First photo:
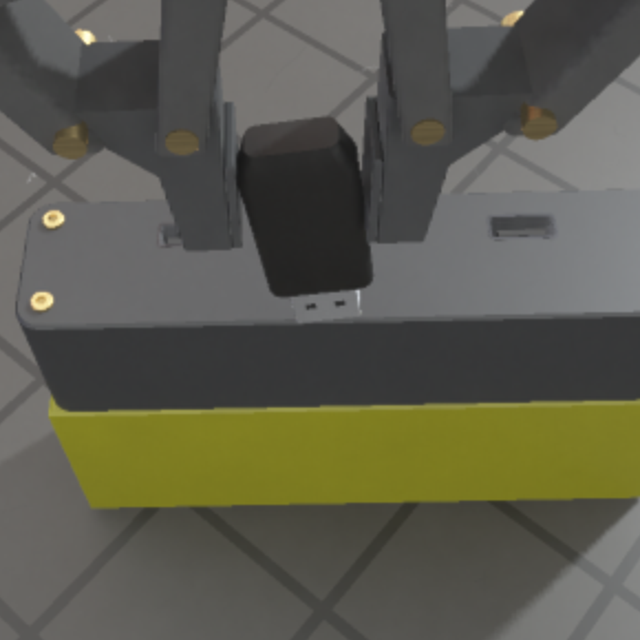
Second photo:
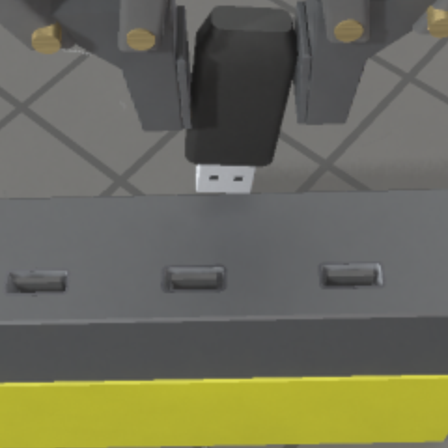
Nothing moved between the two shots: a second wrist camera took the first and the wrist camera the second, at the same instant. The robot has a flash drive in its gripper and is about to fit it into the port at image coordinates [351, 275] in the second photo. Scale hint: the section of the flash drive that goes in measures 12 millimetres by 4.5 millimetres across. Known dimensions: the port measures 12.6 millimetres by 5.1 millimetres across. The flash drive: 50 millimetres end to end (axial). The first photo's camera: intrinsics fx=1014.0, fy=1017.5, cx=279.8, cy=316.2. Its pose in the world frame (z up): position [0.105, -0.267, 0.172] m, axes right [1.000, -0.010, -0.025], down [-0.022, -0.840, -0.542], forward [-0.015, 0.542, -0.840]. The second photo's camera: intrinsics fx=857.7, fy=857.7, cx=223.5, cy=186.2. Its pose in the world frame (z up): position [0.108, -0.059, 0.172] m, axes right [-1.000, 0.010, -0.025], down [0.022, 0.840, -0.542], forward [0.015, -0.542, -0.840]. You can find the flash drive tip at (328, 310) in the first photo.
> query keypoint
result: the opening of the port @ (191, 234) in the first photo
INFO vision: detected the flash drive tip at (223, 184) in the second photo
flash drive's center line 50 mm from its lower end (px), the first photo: (290, 136)
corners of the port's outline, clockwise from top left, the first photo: (161, 225), (222, 223), (222, 243), (159, 245)
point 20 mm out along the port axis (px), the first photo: (180, 168)
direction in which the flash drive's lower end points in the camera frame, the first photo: [0.15, 0.50, 0.85]
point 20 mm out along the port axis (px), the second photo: (362, 227)
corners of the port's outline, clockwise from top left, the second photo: (320, 265), (380, 263), (382, 285), (322, 286)
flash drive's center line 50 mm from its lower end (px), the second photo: (251, 19)
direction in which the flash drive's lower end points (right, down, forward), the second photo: [-0.10, 0.58, 0.81]
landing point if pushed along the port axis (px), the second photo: (223, 193)
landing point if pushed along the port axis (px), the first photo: (327, 320)
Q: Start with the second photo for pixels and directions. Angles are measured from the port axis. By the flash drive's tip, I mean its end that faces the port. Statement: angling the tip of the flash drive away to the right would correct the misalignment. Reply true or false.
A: true
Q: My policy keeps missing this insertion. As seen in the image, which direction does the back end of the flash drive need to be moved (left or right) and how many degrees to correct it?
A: Left, 7 degrees
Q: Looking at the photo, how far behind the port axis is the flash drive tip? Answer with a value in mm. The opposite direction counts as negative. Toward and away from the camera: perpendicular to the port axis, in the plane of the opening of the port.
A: 18.1
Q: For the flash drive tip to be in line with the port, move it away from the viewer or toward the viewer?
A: toward
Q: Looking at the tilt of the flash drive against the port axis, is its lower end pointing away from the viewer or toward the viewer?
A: toward
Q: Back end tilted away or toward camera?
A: away
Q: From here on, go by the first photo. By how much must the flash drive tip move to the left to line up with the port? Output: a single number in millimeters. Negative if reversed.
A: 25.4
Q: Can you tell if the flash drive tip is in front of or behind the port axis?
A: in front
